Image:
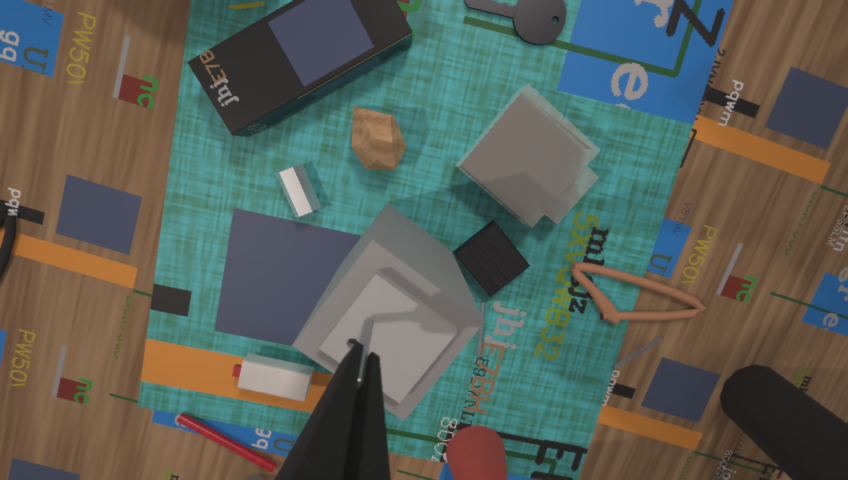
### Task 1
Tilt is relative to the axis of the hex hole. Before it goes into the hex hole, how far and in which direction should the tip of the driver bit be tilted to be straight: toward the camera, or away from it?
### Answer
5° away from the camera

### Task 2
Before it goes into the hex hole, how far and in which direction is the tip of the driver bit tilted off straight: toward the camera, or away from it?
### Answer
5° toward the camera

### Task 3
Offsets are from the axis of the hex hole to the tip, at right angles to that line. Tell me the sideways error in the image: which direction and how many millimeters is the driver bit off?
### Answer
Right, 3.4 mm

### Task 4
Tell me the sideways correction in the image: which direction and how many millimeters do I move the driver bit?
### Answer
Left, 3.4 mm

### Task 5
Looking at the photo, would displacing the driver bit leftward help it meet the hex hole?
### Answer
Yes

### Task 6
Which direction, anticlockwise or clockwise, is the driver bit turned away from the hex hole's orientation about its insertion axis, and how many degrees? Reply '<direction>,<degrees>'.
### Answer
clockwise,10

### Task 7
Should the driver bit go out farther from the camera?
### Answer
Yes

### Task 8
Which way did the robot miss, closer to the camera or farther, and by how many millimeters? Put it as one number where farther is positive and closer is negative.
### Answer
-9.2 mm
